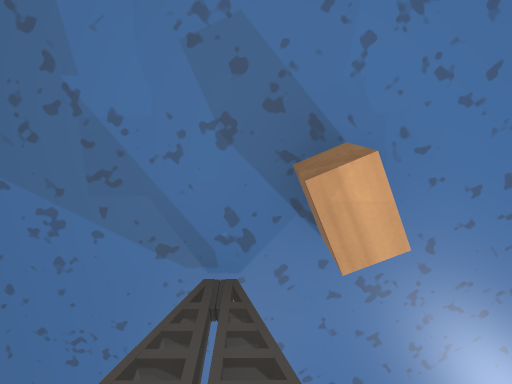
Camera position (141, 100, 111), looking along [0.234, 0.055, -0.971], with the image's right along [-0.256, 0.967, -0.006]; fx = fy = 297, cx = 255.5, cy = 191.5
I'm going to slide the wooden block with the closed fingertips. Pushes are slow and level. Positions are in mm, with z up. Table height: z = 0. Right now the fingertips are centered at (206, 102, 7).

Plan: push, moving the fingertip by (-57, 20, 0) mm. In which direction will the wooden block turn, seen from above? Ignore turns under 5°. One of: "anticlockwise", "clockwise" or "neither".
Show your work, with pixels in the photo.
The push goes from (220, 285) to (311, 159).
In the photo, it goes mostly up.
The center of mass is at (344, 202). Projected to the push's height, it's at (338, 196).
The push's line passes left of the center of mass.
Pushing up, left of the center of mass, turns it clockwise.
Answer: clockwise
